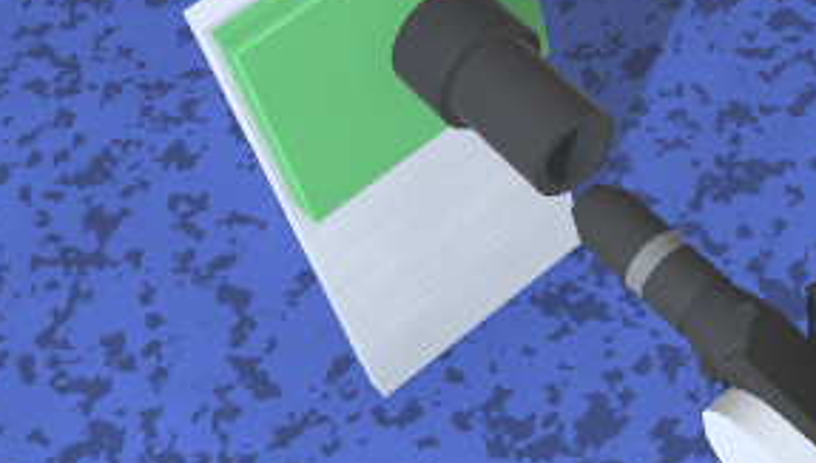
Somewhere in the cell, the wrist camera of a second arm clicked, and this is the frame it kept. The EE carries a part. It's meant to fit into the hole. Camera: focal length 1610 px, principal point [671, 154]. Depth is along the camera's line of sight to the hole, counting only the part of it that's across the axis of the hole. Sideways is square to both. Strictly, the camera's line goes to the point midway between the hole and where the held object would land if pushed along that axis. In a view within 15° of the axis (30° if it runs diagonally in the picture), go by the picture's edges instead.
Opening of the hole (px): [575, 154]
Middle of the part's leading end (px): [587, 200]
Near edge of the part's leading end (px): [580, 194]
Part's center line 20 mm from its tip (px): [694, 297]
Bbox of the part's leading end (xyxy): [571, 183, 603, 217]
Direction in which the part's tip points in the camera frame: [-0.69, -0.59, 0.42]
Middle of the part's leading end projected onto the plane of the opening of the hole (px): [506, 125]
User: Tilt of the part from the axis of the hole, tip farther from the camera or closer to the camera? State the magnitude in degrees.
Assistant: 3° closer
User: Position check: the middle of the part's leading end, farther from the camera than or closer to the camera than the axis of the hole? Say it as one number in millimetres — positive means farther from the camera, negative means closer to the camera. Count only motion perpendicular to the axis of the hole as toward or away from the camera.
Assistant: -19
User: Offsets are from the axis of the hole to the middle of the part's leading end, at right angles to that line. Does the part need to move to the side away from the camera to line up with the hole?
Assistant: Yes
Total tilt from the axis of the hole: 3°
